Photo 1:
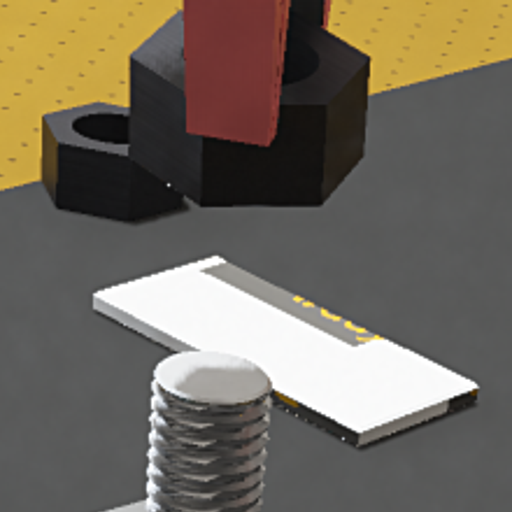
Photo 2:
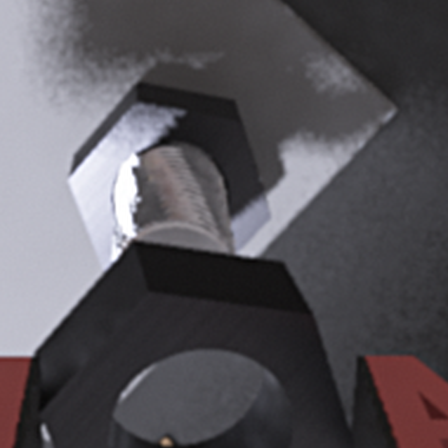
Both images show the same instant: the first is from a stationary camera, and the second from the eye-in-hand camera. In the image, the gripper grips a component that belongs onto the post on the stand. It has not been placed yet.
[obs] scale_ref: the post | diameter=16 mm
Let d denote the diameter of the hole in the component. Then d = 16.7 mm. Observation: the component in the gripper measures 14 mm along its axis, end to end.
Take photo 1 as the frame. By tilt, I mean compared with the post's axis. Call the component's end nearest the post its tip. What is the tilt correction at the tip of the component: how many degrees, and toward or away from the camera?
6° toward the camera
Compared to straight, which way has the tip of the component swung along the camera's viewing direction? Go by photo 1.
Away from the camera
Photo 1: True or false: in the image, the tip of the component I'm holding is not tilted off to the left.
True
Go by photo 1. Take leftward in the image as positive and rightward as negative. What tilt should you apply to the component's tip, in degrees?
2°
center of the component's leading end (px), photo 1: (247, 158)
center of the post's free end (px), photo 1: (213, 374)
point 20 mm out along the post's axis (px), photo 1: (223, 231)
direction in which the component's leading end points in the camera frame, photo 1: [-0.10, 0.75, 0.66]
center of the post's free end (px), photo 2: (174, 284)
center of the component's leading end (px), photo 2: (181, 370)
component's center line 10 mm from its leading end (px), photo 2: (196, 416)
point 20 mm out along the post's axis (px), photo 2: (177, 351)
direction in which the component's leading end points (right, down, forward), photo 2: [-0.11, -0.43, 0.89]
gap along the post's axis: 30.1 mm
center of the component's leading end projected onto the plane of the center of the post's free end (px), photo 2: (176, 266)
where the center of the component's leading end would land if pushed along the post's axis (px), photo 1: (230, 378)
